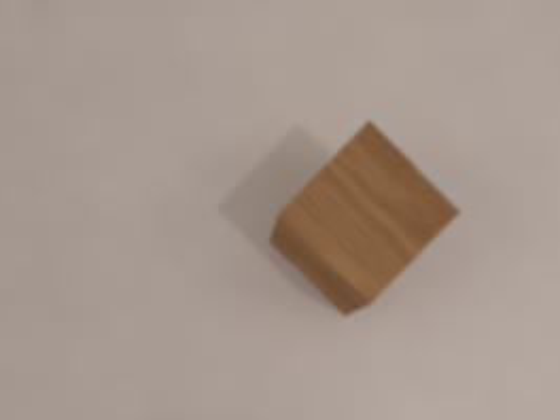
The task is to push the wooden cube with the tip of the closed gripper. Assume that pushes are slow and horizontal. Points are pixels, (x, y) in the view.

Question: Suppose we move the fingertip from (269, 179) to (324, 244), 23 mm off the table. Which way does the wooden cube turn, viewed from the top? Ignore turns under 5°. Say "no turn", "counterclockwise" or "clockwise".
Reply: counterclockwise
